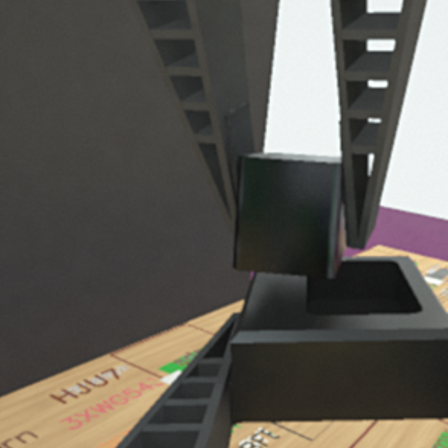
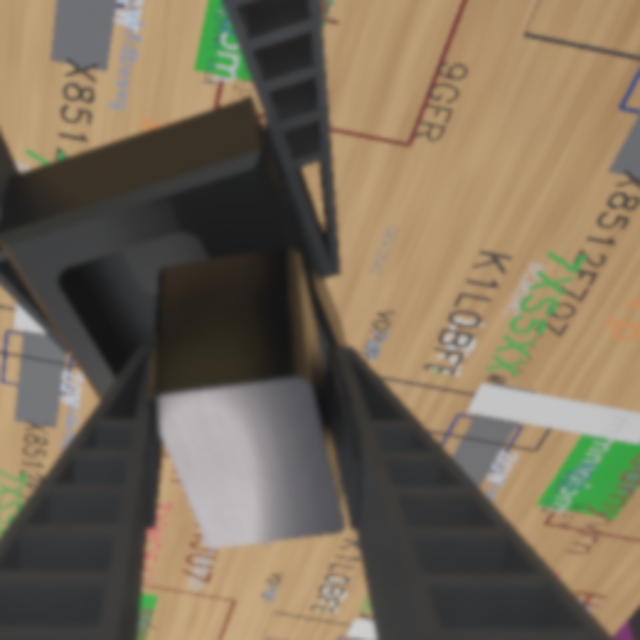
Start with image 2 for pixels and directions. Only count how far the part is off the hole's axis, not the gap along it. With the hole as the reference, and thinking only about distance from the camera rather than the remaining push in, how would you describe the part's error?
Closer to the camera than the target
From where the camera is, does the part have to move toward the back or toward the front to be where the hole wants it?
back
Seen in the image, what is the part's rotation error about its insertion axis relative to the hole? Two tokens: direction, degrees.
clockwise 8
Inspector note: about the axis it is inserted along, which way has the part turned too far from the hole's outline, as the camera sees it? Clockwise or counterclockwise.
clockwise
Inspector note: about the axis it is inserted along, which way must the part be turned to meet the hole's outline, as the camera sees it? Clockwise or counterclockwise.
counterclockwise
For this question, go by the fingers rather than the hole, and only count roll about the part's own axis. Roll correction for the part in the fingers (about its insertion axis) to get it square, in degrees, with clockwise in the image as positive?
13°
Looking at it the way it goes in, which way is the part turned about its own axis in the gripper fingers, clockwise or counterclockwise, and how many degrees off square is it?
13° counterclockwise
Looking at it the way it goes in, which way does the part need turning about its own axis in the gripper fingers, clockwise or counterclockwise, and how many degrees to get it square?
13° clockwise
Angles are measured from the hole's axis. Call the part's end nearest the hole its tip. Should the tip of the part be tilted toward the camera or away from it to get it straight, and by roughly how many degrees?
Away from the camera, 5°
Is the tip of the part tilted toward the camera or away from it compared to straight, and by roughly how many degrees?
Toward the camera, 5°
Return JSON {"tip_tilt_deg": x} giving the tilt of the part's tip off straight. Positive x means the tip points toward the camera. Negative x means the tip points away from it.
{"tip_tilt_deg": 5}
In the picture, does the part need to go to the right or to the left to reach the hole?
It needs to go to the left.
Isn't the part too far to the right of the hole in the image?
Yes
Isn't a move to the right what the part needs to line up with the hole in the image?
No
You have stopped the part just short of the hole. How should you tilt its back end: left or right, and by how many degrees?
Right, 3°
